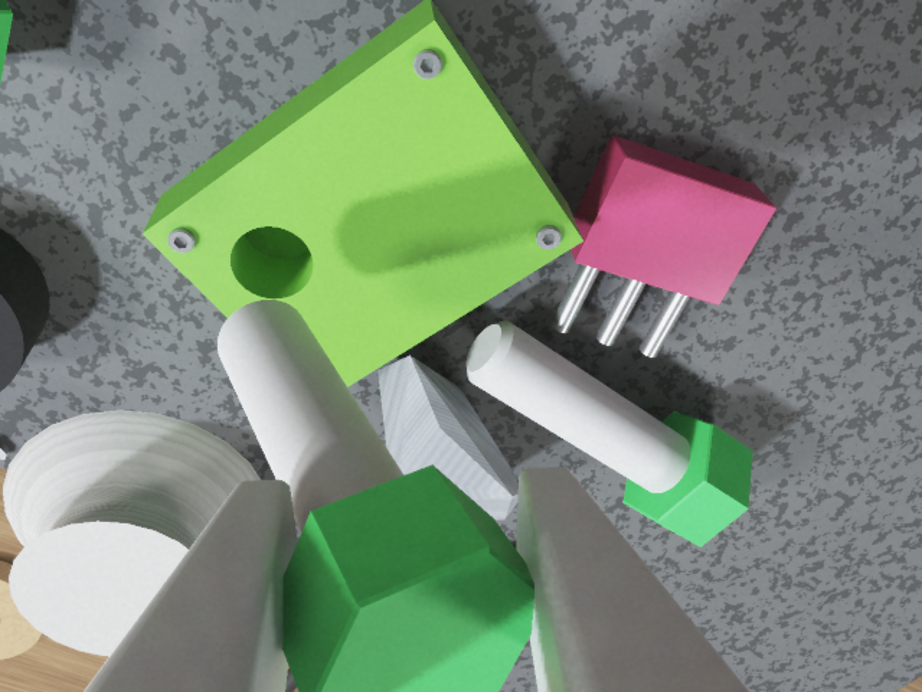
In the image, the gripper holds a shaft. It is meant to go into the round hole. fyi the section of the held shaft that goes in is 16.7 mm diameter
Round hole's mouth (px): (271, 263)
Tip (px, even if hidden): (260, 334)
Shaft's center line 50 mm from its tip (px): (353, 504)
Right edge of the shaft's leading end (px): (292, 335)
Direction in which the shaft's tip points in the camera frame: [-0.44, -0.50, 0.74]
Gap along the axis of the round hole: 24 mm
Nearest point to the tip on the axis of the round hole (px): (259, 323)
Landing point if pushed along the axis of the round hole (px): (272, 273)
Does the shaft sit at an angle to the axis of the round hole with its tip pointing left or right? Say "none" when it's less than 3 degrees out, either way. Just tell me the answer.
Left
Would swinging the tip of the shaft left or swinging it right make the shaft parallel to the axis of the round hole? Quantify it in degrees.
Right, 21 degrees
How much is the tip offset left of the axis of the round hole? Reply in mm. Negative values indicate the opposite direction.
-1
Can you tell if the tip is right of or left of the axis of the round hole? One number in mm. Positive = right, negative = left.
1
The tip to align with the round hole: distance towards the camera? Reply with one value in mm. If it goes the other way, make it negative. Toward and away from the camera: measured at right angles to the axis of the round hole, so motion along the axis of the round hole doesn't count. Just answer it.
2
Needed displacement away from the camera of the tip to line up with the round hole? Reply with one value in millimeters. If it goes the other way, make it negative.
-2
